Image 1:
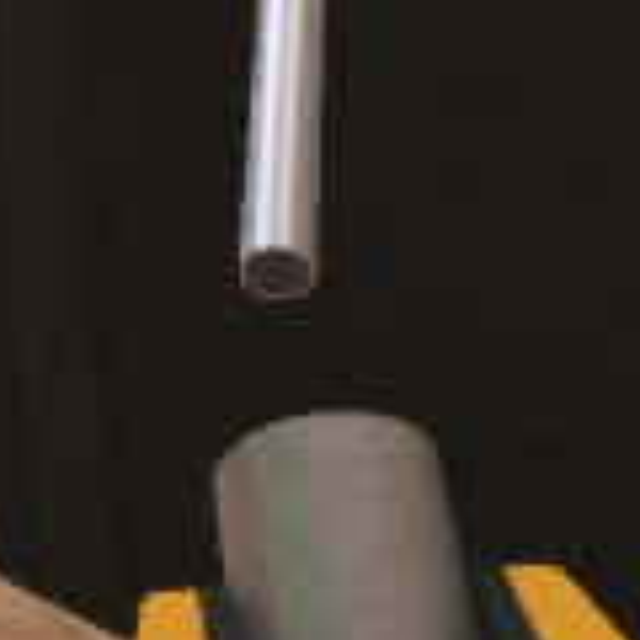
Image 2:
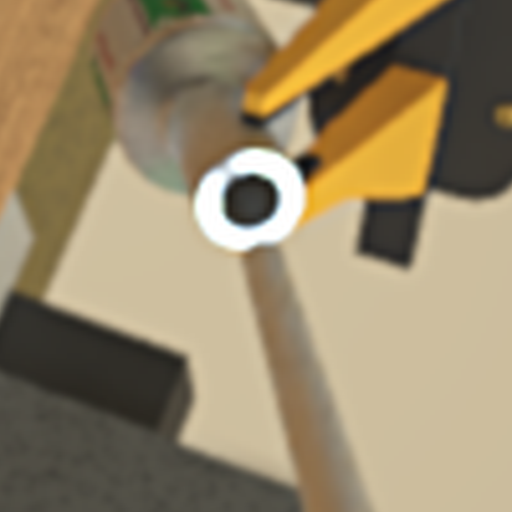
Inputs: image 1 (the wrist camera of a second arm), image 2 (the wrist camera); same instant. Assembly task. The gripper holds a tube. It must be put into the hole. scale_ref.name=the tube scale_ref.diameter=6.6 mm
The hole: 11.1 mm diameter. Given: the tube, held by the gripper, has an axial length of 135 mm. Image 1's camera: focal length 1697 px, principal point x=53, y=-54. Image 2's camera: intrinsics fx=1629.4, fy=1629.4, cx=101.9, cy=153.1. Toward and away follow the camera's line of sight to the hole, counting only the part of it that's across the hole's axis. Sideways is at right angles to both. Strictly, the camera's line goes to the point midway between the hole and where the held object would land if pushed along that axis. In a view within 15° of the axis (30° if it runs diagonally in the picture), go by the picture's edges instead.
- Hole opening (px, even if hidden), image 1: x=324, y=466
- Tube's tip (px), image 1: x=277, y=273
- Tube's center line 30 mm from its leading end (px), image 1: x=289, y=48
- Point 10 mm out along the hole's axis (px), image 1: x=304, y=352
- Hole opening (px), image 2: x=250, y=200
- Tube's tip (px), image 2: x=262, y=259
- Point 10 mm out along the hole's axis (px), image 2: x=263, y=228
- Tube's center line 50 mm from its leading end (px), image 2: x=297, y=374
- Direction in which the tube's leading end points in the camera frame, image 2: [0.01, -0.21, 0.98]
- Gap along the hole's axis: 19.0 mm
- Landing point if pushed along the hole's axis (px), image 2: x=237, y=205
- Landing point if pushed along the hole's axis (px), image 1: x=311, y=479
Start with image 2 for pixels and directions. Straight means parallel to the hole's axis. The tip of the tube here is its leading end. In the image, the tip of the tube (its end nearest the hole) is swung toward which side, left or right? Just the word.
right
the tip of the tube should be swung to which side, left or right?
left
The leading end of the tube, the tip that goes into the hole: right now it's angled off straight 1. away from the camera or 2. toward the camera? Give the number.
1
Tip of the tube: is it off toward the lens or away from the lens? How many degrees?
Away from the lens, 14°
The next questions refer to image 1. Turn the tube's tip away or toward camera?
away
